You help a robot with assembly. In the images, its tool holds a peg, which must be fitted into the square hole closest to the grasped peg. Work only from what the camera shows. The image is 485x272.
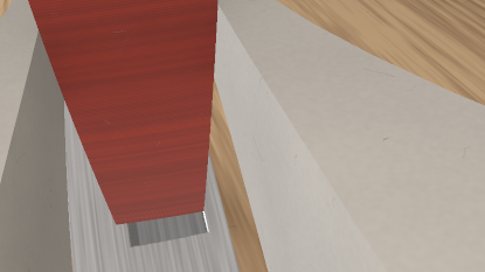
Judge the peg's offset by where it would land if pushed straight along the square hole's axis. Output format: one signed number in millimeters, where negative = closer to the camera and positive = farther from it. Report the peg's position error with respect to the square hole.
-1.3

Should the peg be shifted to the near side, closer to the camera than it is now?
No

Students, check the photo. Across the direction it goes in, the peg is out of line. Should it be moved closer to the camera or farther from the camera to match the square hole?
Farther

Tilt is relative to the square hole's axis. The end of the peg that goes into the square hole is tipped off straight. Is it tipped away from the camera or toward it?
away

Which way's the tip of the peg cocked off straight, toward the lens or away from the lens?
Away

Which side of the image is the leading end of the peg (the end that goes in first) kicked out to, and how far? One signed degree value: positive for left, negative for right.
3°
